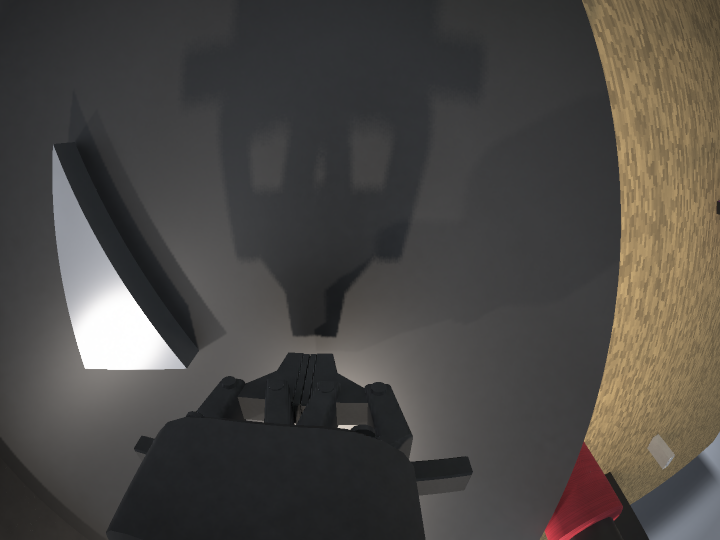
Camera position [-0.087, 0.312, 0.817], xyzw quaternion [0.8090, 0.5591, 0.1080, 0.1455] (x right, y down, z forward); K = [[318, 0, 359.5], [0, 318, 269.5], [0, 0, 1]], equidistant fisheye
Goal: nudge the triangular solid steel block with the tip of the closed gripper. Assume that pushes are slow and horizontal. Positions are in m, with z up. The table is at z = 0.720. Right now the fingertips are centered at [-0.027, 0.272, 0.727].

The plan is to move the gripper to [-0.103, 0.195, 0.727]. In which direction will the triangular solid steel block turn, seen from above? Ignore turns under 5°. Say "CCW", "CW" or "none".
CCW

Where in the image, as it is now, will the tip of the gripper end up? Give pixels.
[73, 250]

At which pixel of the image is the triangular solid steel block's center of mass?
[104, 295]

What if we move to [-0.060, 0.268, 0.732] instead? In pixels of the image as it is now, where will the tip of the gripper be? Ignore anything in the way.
[254, 295]

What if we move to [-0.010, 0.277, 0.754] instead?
[341, 449]

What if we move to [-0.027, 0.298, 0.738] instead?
[382, 361]

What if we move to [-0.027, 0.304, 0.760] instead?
[410, 408]

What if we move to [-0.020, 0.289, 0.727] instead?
[364, 366]
